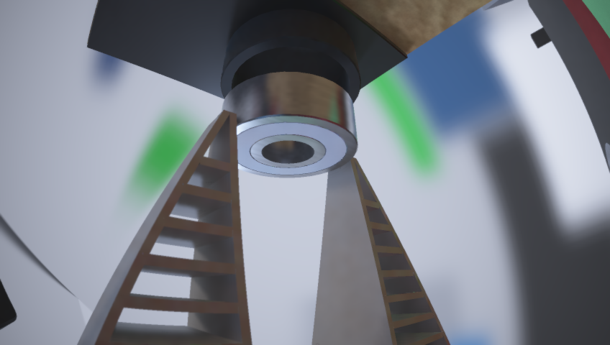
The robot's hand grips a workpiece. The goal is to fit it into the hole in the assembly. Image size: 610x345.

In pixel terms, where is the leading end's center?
(287, 114)

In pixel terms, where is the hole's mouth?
(290, 90)

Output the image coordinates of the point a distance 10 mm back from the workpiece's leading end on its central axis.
(287, 146)

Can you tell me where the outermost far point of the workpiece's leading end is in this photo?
(288, 144)

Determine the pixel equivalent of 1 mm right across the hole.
3.3

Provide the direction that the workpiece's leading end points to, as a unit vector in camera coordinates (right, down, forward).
[-0.02, -0.93, 0.38]

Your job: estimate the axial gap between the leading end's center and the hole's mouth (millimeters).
11.8

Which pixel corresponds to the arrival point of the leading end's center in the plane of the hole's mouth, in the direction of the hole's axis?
(287, 82)

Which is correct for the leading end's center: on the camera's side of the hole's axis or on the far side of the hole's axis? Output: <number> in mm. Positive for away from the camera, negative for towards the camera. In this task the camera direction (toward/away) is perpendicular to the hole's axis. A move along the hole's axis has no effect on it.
-4.0

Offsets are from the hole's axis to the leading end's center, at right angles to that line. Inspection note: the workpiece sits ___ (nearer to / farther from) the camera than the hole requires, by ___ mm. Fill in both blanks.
Nearer to, 4.0 mm

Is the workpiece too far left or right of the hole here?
left

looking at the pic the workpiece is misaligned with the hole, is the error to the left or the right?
to the left

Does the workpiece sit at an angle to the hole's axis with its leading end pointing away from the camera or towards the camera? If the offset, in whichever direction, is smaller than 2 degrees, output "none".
towards

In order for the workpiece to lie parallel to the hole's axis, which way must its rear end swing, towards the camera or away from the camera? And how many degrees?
4 degrees towards

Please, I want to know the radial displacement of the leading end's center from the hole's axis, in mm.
4.1

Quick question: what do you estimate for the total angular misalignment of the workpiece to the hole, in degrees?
4
